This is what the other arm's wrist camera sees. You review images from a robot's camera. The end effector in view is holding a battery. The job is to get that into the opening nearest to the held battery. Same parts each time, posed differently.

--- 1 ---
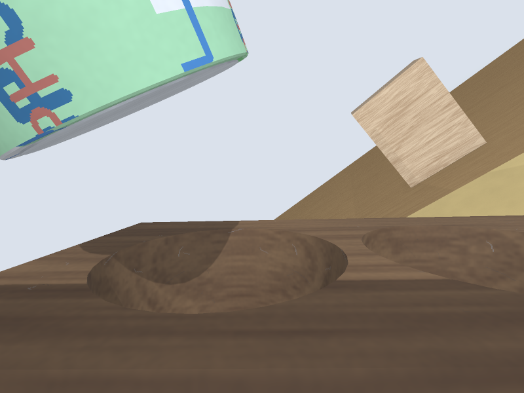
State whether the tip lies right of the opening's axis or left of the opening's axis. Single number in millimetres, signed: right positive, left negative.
-11
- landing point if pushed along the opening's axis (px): [149, 255]
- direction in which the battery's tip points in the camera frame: [0.37, 0.83, 0.43]
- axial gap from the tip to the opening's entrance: 22 mm

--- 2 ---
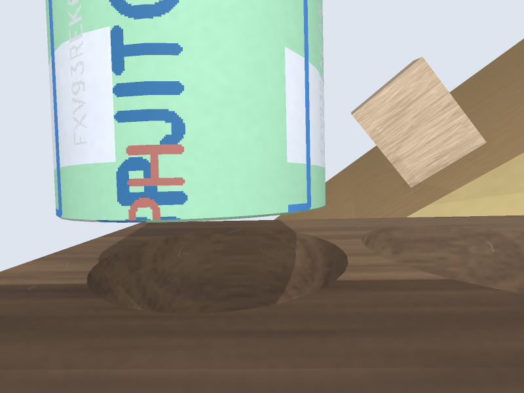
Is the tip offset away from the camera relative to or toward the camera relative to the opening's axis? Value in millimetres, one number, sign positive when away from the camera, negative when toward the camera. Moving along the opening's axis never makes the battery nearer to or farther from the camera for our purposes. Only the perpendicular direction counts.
-1
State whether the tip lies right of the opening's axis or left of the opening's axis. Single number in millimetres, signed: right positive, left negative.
-3
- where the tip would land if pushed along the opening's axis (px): [208, 255]
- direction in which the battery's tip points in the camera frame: [0.02, 1.00, 0.03]
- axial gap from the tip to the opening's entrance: 7 mm

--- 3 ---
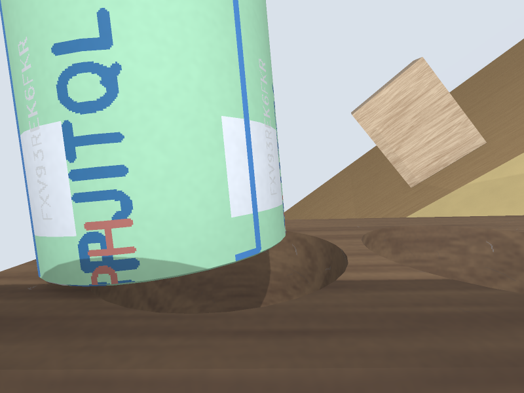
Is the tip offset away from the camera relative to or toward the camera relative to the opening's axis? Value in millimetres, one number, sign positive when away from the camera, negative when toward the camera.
+3
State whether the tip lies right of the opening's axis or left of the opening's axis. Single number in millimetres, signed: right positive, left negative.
-7
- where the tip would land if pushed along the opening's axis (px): [180, 250]
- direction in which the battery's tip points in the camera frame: [0.09, 0.99, 0.06]
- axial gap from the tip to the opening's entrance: 1 mm

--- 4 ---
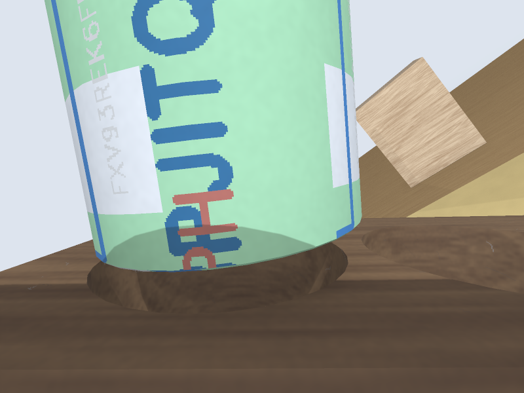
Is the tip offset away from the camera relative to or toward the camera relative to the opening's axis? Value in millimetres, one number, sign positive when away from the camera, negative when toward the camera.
-3
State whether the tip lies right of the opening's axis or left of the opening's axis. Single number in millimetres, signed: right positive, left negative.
+1
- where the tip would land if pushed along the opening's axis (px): [236, 256]
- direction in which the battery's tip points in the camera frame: [0.11, 0.99, 0.13]
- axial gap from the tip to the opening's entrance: 5 mm

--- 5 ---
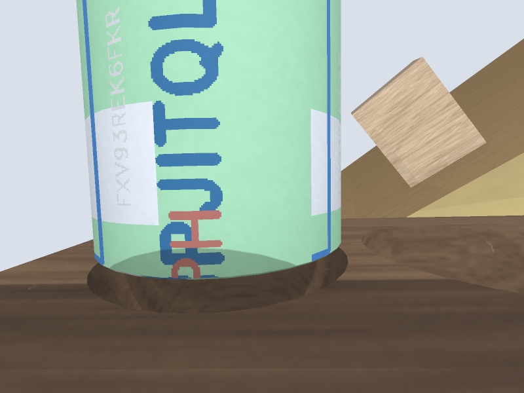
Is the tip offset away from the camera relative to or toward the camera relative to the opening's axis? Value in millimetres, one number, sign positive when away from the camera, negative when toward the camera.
0
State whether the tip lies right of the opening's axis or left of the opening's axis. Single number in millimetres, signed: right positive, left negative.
0
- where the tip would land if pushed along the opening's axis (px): [226, 251]
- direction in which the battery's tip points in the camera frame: [0.02, 1.00, 0.07]
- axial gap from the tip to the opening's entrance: 2 mm

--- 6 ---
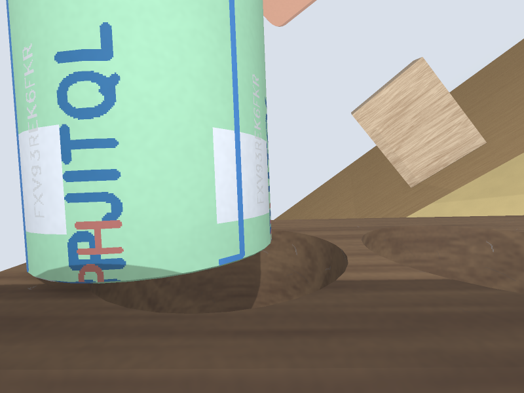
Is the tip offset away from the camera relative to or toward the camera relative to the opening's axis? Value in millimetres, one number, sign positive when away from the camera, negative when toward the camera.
+5
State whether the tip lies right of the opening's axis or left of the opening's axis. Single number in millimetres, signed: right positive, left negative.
-9
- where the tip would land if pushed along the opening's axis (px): [168, 249]
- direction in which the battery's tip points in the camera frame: [0.04, 1.00, 0.04]
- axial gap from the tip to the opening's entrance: 1 mm

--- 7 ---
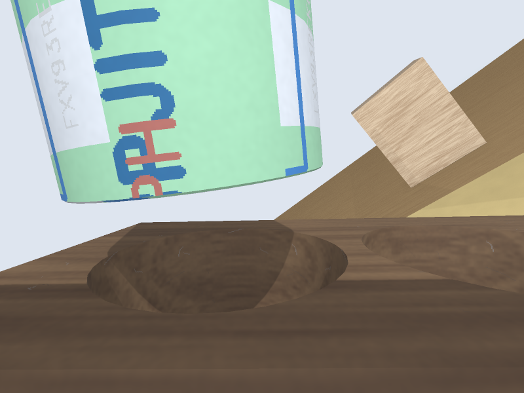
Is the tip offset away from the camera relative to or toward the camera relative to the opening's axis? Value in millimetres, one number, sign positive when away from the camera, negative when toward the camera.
0
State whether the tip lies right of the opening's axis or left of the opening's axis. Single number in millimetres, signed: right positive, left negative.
-3
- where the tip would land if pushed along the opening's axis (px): [208, 253]
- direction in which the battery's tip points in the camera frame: [0.12, 0.98, 0.17]
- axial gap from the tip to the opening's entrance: 11 mm

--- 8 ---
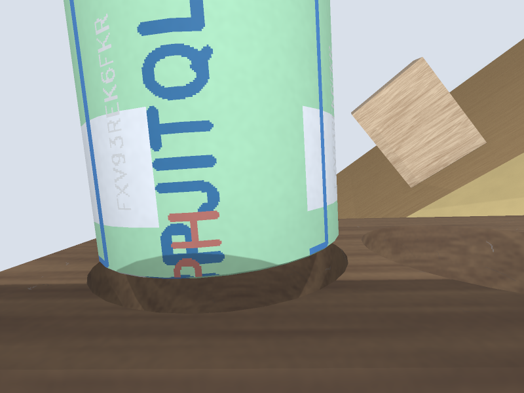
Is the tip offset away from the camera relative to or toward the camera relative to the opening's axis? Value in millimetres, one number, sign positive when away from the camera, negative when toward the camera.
+1
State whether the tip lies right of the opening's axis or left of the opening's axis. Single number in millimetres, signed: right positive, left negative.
0
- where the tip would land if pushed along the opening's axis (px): [227, 250]
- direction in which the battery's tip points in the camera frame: [0.07, 0.99, 0.10]
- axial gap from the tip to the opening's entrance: 3 mm
